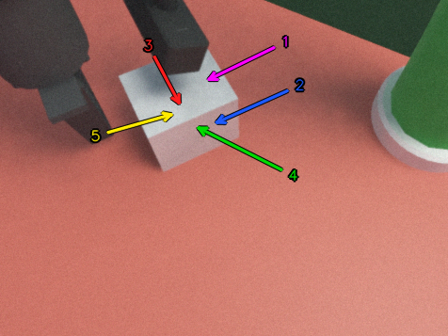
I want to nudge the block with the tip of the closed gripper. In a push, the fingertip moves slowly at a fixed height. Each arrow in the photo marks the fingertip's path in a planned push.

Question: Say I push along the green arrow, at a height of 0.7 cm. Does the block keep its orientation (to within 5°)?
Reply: No.
